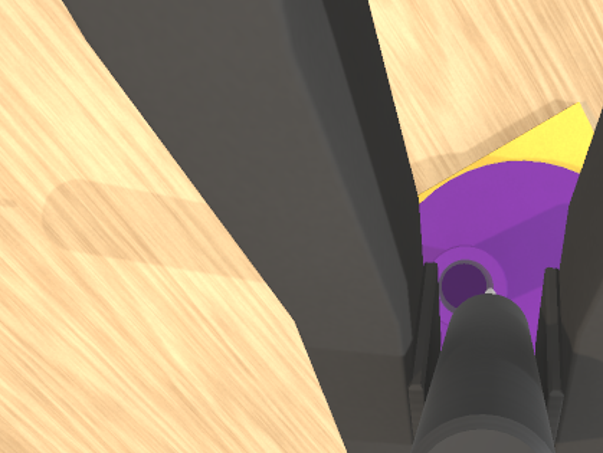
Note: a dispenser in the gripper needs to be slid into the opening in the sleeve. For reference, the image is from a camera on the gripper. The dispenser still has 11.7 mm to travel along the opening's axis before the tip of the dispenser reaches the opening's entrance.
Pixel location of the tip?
(490, 292)
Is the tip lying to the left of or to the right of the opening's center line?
Right
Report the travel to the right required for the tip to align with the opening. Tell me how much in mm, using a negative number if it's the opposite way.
-6
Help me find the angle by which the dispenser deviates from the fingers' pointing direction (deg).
56°
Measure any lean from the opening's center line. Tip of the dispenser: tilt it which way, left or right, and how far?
3° to the left
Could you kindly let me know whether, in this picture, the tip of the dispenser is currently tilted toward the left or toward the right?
The tip is tilted toward the right.
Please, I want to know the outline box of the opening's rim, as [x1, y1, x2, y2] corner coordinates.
[437, 259, 493, 316]
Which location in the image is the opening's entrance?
(465, 288)
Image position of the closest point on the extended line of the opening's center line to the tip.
(466, 288)
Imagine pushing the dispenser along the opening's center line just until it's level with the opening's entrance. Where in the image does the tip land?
(488, 291)
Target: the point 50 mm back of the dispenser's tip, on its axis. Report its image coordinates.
(488, 344)
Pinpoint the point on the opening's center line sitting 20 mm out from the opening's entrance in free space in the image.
(466, 289)
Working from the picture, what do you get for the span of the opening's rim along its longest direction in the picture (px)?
57 px
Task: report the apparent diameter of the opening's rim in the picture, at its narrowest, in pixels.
55 px
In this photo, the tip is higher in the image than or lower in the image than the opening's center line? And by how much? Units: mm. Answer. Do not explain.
Lower, 1 mm
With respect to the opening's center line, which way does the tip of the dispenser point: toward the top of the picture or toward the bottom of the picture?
Up
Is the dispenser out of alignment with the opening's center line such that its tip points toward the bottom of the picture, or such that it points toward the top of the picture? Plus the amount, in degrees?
Up, 9°
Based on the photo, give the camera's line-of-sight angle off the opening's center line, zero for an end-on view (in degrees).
1°
